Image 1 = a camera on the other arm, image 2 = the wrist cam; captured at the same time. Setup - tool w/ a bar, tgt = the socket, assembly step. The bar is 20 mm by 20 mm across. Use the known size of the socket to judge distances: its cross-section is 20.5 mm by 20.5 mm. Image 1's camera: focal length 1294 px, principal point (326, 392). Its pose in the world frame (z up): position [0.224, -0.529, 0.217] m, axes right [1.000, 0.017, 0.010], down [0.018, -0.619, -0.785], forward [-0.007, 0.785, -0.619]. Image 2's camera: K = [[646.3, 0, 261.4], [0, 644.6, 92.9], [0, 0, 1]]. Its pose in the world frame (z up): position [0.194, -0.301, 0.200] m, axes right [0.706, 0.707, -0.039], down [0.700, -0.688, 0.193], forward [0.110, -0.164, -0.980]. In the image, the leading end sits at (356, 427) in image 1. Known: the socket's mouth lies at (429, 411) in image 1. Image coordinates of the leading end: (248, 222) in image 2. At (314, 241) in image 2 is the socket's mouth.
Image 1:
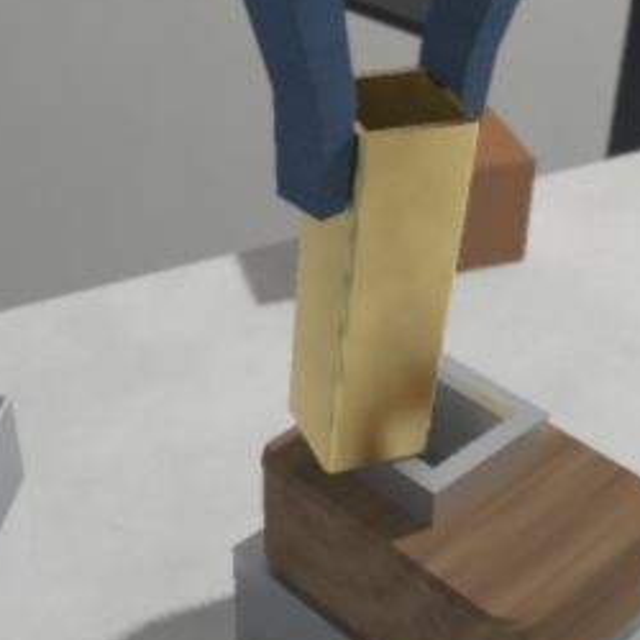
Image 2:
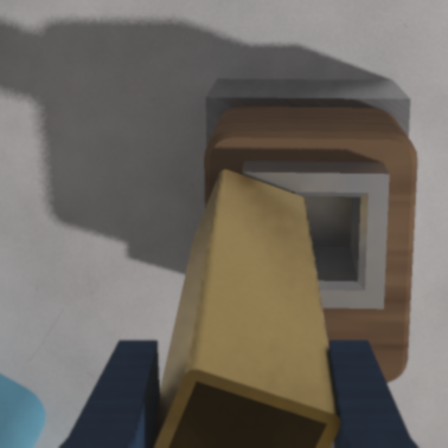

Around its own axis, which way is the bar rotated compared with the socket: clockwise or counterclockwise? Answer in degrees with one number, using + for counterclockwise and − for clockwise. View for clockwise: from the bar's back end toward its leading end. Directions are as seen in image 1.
-21

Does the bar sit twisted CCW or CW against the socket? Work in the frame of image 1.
It sits twisted 21° CW.

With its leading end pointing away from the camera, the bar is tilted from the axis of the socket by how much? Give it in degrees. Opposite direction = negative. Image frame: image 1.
0

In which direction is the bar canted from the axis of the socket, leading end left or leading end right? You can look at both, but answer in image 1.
left

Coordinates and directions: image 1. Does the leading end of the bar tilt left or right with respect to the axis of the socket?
left

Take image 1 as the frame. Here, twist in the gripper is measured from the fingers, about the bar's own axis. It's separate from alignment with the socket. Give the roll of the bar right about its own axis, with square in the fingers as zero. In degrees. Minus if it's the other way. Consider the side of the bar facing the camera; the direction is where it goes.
-21

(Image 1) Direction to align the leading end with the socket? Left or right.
right

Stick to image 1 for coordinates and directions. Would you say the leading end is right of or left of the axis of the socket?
left

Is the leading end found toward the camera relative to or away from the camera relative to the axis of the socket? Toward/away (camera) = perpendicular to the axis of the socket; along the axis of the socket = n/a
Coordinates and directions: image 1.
toward

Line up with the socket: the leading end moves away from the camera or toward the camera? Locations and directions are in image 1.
away
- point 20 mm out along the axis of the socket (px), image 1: (435, 324)
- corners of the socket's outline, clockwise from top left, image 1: (352, 410), (425, 365), (506, 412), (432, 462)
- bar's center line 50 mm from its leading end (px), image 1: (384, 188)
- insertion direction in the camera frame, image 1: [-0.01, 0.78, 0.62]
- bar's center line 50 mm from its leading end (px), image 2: (241, 373)
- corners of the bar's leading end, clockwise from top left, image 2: (221, 167), (307, 198), (274, 275), (190, 246)
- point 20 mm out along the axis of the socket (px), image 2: (318, 285)
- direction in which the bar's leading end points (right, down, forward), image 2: [0.00, -0.25, 0.97]
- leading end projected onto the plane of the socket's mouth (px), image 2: (248, 220)
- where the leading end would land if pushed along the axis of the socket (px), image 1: (355, 433)
